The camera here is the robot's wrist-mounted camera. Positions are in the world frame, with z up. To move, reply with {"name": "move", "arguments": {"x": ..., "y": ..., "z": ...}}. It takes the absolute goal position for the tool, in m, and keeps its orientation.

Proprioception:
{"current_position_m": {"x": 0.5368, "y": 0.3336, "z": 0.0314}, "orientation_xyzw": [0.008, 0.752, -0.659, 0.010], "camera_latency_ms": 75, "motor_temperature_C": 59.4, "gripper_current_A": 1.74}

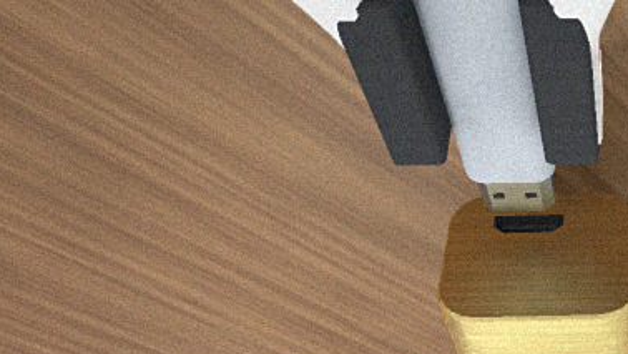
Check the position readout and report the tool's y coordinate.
0.3336

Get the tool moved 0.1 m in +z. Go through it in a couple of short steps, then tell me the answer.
Now at {"x": 0.5368, "y": 0.3336, "z": 0.0314}
Move by {"x": 0.0000, "y": 0.0000, "z": 0.1000}
x: 0.5368 + 0.0000 = 0.5368
y: 0.3336 + 0.0000 = 0.3336
z: 0.0314 + 0.1000 = 0.1314
Answer: {"name": "move", "arguments": {"x": 0.5368, "y": 0.3336, "z": 0.1314}}
